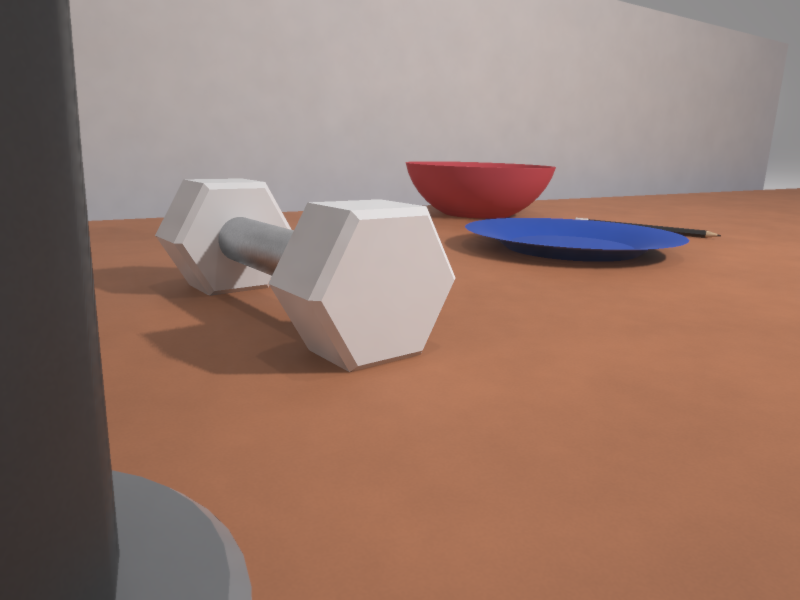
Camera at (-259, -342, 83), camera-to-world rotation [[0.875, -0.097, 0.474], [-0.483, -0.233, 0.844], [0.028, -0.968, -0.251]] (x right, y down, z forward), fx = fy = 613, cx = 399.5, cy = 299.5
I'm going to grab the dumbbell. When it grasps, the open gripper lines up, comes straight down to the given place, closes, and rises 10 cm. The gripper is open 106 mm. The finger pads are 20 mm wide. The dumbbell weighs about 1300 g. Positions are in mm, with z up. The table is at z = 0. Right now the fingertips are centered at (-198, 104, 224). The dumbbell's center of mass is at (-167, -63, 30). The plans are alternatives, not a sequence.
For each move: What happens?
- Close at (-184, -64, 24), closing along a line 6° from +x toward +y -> It's held firmly, and lifts cleanly.
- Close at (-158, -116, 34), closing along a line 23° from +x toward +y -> It slips out of the fingers as they lift.
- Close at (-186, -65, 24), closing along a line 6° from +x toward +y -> It's held firmly, and lifts cleanly.
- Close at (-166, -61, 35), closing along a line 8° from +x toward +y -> It slips out of the fingers as they lift.
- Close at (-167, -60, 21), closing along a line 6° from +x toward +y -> It's held firmly, and lifts cleanly.
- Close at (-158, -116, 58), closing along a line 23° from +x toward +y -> It slips out of the fingers as they lift.
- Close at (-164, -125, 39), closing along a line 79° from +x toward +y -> A finger hits the dumbbell on the way in.
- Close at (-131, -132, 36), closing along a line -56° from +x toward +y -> A finger hits the dumbbell on the way in.
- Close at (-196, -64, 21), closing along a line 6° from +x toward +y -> It's held firmly, and lifts cleanly.
